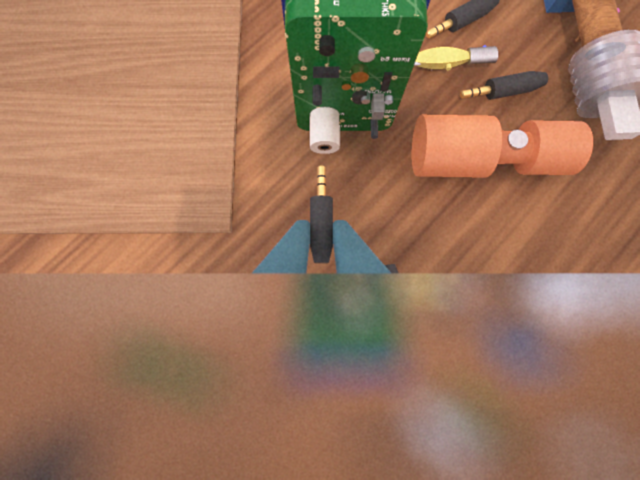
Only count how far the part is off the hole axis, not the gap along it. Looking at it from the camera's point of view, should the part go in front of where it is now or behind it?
front
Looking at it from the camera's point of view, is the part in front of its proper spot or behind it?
behind
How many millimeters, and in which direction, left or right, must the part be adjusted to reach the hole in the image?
1 mm, right
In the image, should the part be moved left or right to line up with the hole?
Right
